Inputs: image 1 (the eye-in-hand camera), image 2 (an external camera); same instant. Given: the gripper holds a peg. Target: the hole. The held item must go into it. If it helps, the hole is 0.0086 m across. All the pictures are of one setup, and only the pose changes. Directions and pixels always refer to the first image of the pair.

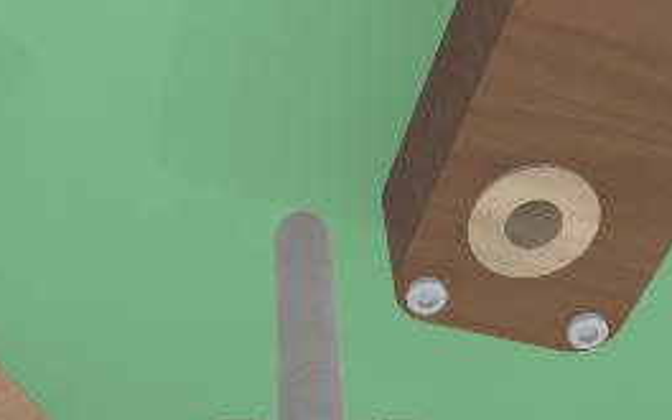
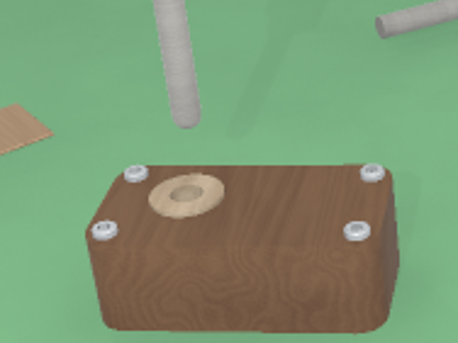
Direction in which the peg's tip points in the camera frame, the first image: [0.00, -0.70, 0.72]
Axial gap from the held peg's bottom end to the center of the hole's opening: 1.1 mm

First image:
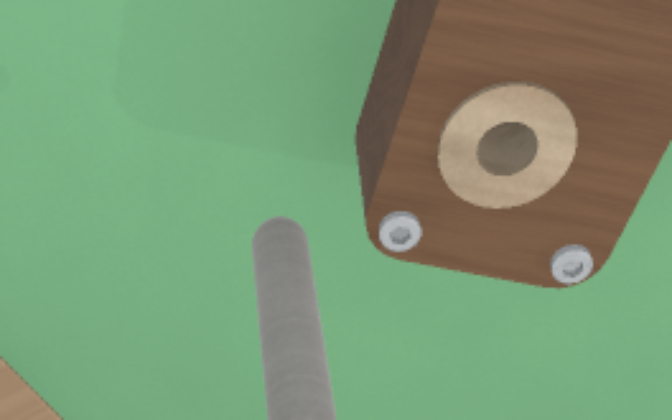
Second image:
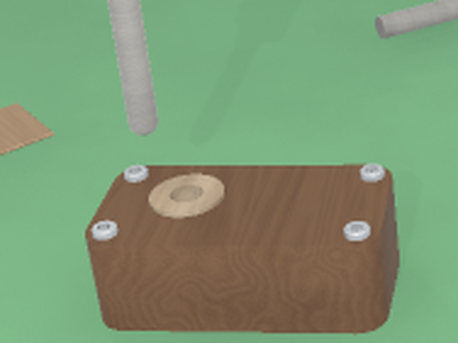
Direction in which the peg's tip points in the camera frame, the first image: [-0.06, -0.68, 0.73]
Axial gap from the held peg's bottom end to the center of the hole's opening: 1.9 mm

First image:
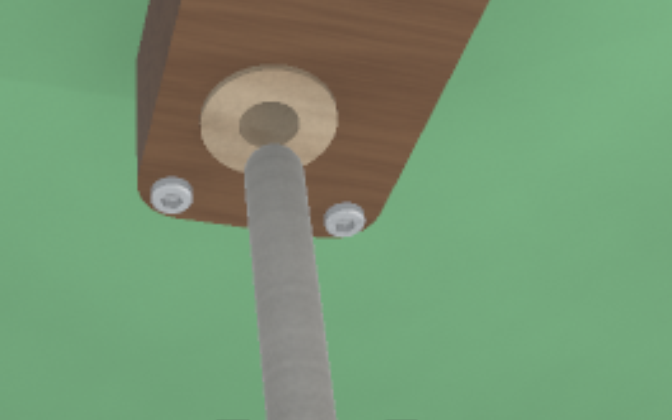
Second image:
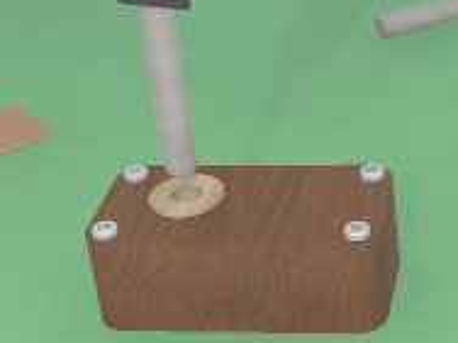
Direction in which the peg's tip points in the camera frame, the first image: [-0.07, -0.85, 0.53]
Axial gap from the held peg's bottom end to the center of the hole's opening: 5.4 mm

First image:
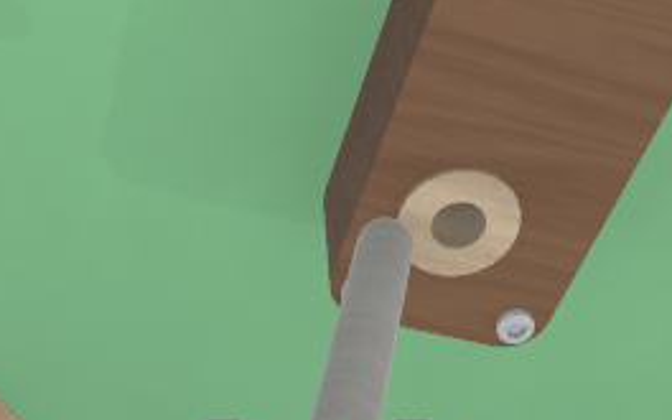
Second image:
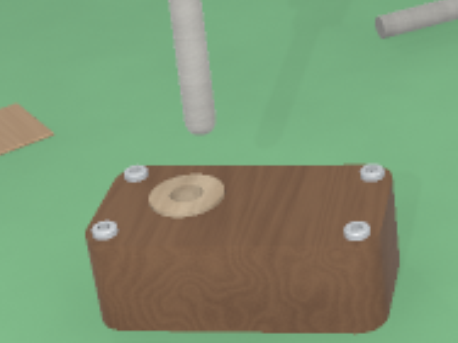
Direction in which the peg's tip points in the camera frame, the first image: [0.20, -0.67, 0.71]
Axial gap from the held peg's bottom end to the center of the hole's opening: 9.9 mm

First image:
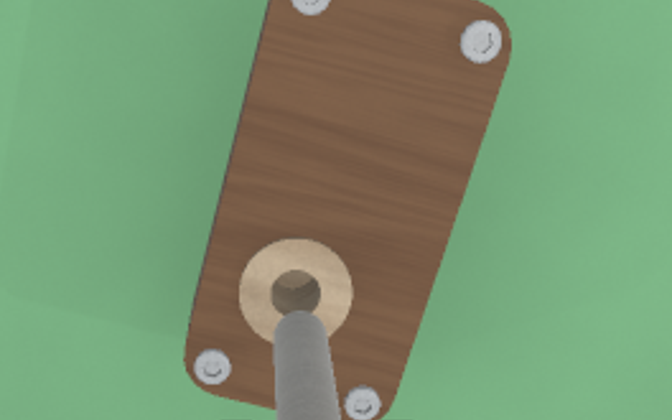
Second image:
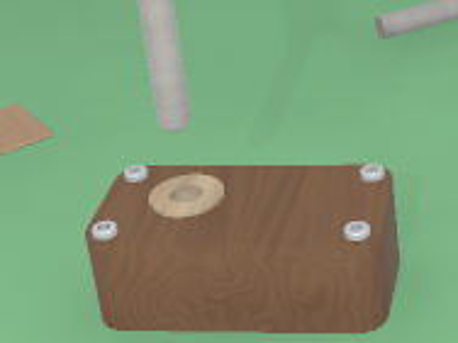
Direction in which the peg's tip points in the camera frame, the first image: [0.00, -0.41, 0.91]
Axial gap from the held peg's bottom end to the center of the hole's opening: 18.5 mm
